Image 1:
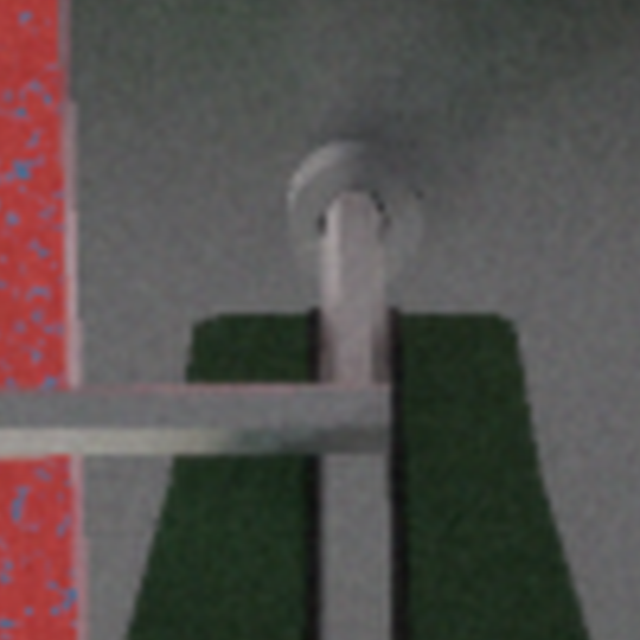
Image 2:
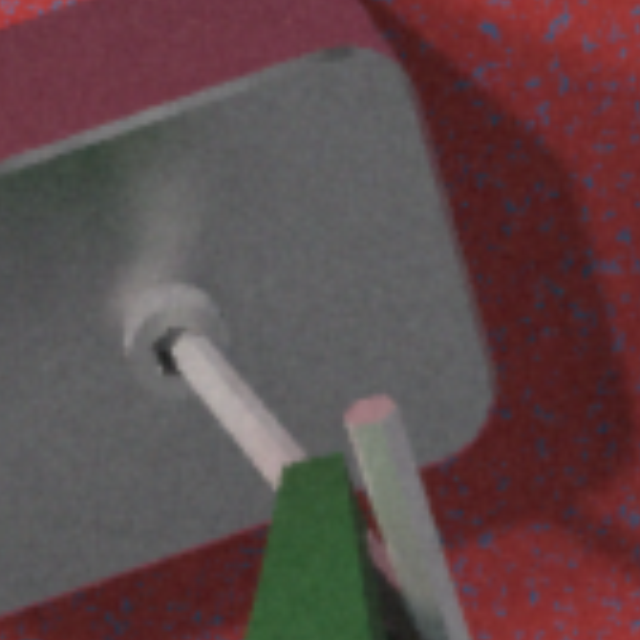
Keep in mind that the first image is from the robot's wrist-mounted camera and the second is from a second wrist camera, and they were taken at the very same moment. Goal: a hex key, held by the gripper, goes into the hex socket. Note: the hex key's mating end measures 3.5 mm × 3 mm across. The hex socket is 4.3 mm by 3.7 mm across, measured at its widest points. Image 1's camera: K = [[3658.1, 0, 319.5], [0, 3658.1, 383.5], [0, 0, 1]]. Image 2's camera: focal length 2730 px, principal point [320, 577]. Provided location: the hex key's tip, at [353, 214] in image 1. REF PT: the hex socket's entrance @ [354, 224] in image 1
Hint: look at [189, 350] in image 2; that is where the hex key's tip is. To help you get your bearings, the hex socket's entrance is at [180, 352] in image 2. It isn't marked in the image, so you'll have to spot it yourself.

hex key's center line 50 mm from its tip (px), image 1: [354, 385]
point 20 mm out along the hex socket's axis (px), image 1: [352, 337]
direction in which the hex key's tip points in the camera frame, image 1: [0.01, -0.21, 0.98]
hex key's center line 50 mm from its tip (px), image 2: [411, 619]
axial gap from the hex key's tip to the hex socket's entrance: 0.4 mm
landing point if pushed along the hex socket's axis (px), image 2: [189, 348]
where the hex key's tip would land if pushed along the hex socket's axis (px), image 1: [353, 213]
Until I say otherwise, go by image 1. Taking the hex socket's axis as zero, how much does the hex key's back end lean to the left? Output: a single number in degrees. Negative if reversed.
0
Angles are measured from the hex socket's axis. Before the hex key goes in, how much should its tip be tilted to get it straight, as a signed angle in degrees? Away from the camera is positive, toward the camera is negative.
-9°
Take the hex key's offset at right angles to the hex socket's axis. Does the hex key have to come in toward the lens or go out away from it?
out
